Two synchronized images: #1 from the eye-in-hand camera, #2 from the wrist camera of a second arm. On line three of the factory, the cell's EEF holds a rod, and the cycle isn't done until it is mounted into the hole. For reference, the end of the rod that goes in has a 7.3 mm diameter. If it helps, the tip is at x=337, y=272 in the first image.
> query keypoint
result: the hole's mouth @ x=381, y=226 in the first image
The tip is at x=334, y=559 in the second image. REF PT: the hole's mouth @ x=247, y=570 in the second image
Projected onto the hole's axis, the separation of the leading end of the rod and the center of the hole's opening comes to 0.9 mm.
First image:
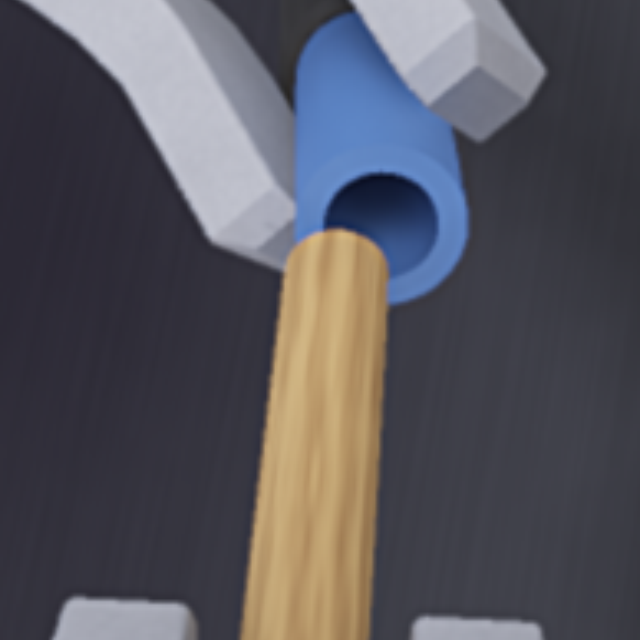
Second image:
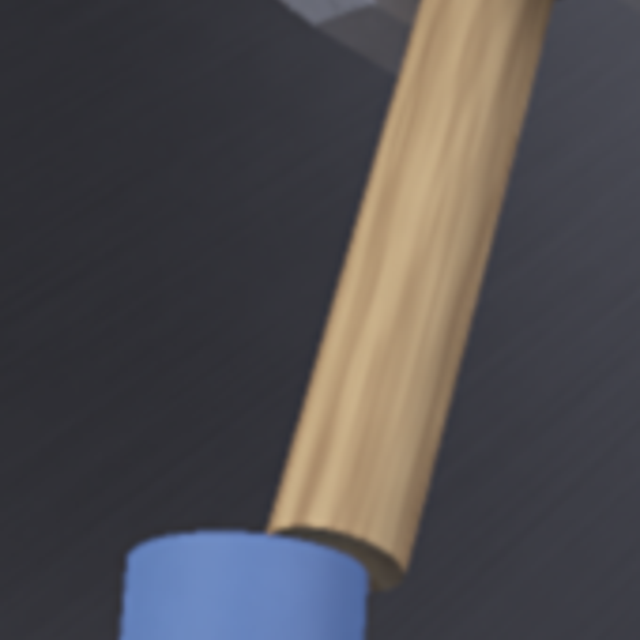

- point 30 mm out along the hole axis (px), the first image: x=399, y=448
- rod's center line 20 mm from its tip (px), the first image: x=319, y=469
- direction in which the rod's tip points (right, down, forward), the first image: [0.06, -0.69, 0.72]
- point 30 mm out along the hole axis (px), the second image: x=286, y=44
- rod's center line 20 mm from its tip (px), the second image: x=424, y=232
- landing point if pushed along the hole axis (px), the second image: x=333, y=577
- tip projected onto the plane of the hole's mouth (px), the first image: x=337, y=267
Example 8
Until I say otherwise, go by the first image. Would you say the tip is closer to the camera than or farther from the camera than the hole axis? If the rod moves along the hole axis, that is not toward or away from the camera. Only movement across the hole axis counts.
farther
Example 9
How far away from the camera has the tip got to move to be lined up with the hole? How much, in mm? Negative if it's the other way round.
-2.9
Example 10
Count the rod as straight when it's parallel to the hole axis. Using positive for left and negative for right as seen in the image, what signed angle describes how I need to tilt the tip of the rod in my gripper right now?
5°
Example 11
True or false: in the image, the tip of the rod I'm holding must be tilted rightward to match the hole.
False
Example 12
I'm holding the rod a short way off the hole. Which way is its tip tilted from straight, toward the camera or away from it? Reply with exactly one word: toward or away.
toward
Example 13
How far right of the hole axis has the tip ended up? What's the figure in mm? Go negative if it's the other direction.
-3.3
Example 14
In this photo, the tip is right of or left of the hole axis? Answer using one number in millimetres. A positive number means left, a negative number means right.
3.3
